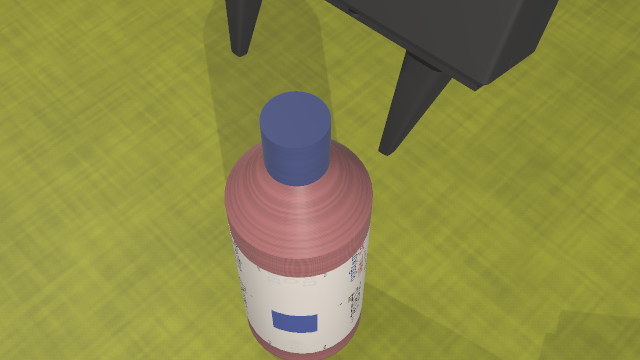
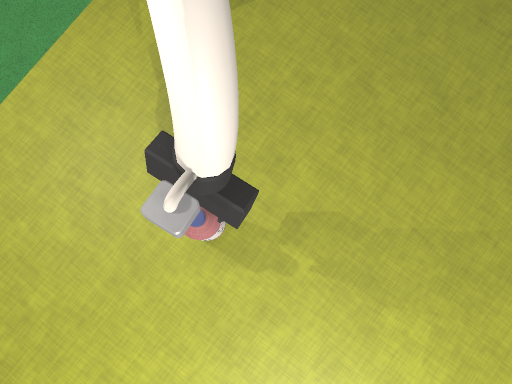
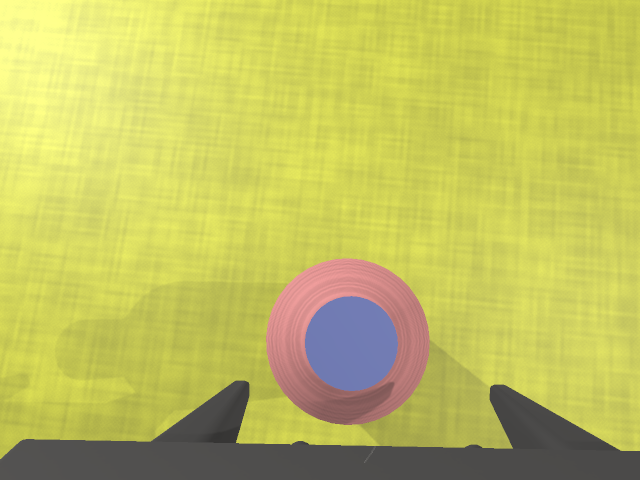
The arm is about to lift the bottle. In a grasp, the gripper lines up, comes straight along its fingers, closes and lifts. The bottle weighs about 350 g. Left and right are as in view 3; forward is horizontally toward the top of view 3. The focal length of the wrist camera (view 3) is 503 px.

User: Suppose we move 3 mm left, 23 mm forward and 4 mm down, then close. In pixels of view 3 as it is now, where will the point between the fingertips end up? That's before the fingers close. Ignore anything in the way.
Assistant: [356, 316]

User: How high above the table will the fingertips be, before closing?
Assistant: 169 mm

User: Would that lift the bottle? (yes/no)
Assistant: yes
